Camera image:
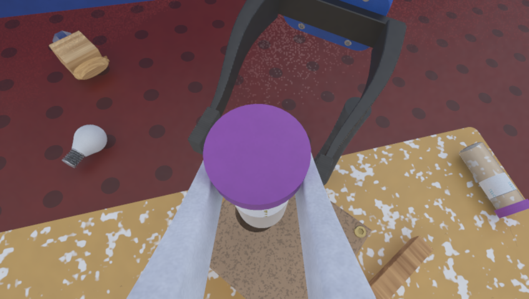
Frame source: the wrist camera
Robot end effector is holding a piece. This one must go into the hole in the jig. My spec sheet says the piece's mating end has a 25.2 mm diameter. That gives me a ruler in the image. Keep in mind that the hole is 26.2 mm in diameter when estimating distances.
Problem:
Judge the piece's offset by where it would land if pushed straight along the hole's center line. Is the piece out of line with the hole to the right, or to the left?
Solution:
right

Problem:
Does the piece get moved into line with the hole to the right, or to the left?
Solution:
left

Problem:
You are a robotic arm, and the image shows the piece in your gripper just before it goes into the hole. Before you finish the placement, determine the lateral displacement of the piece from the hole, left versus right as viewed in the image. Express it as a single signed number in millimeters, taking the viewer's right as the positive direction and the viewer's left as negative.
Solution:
+3.4 mm
